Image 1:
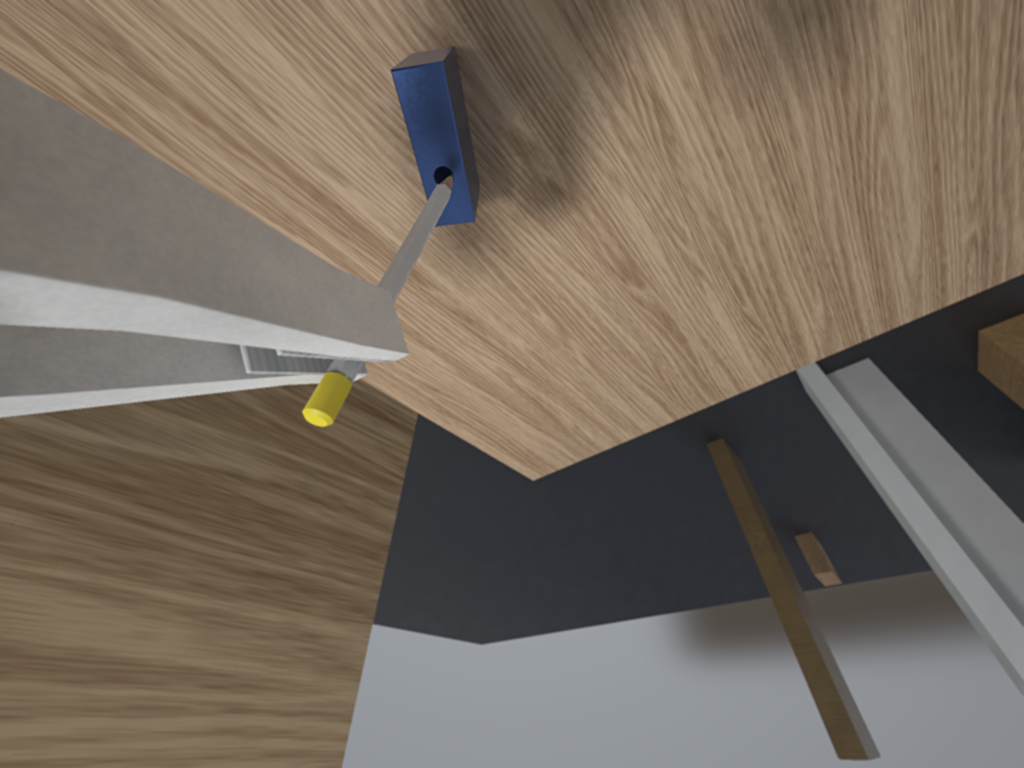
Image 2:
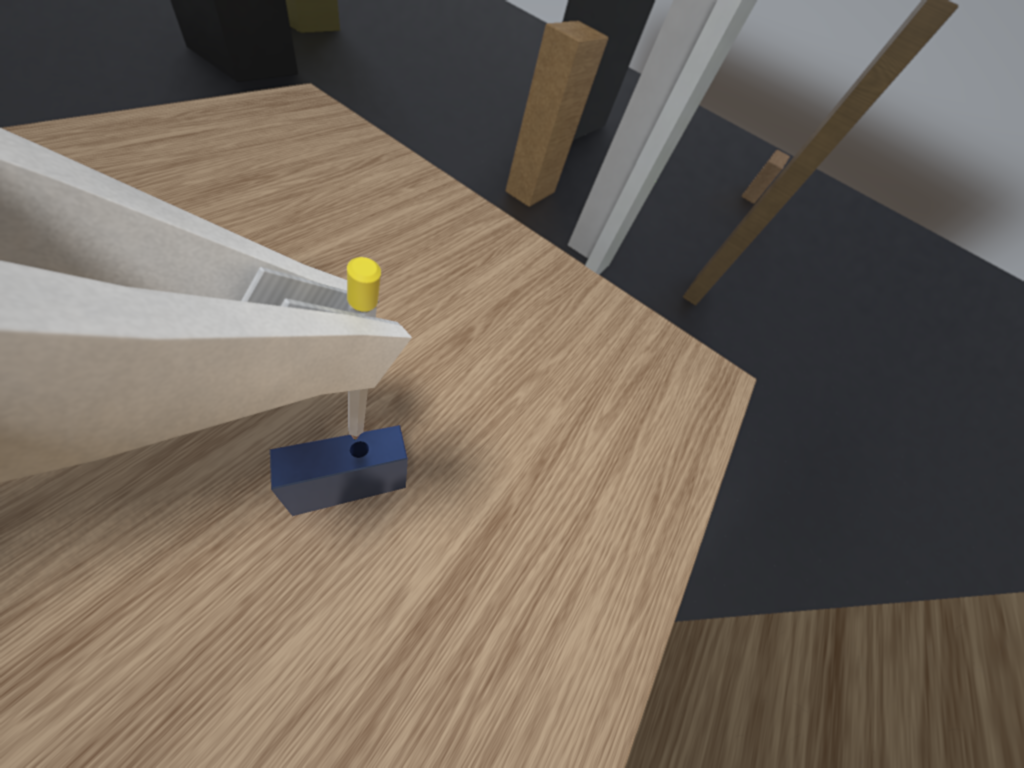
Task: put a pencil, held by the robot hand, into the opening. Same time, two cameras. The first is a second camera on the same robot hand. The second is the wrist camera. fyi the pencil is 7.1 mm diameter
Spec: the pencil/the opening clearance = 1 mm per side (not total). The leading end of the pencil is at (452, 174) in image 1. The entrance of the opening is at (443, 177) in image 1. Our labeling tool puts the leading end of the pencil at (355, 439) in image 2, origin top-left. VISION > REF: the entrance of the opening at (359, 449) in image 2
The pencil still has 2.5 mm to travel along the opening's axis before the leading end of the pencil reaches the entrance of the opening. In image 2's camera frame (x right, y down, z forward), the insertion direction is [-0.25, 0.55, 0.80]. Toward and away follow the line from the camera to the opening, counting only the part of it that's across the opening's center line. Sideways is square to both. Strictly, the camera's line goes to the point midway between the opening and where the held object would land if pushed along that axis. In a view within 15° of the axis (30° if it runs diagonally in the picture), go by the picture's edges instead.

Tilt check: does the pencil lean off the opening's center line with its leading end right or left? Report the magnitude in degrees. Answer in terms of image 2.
3.8° left
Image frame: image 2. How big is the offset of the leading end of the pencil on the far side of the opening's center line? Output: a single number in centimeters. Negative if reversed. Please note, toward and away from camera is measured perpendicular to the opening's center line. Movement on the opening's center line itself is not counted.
+0.48
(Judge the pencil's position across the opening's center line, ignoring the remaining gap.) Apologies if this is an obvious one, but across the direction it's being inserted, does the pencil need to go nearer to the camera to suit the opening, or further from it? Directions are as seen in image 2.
nearer
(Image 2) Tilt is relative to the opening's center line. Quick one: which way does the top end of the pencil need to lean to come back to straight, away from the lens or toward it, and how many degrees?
Away from the lens, 9.7°
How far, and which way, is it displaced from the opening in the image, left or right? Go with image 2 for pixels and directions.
1.1 mm left
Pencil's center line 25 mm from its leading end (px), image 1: (437, 202)
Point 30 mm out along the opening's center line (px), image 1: (434, 204)
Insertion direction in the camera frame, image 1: [0.00, -0.73, 0.68]
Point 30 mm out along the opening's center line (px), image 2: (354, 421)
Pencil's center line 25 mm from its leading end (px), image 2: (356, 423)
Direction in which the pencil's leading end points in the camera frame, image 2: [-0.36, 0.42, 0.83]
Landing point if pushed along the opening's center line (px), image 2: (355, 441)
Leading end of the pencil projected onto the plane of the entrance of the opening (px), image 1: (453, 172)
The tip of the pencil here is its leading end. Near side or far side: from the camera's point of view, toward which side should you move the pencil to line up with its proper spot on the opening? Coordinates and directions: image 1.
Far side
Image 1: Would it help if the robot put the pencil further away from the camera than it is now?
Yes
